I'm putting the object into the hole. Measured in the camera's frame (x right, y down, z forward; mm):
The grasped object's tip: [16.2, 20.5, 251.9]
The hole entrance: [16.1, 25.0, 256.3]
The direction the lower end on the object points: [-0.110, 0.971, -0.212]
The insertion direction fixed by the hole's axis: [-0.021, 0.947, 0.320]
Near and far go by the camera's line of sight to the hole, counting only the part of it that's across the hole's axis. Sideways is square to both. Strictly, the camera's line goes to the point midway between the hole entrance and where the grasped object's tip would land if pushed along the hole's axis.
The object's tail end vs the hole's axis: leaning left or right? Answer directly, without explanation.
Right
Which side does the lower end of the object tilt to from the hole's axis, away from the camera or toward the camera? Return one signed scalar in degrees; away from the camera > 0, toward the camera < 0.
-31
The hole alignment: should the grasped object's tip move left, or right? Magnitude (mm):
Left, 0.2 mm
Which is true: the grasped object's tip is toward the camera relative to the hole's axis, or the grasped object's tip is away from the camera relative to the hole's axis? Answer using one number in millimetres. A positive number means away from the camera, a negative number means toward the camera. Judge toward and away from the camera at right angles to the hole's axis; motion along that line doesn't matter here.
-2.7
